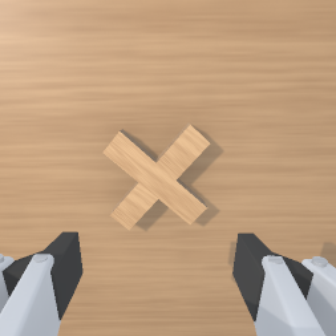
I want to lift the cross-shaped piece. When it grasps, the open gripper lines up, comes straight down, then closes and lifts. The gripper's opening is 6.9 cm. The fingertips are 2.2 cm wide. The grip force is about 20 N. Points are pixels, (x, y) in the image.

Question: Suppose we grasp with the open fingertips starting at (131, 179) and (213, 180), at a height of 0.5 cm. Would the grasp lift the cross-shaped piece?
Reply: No
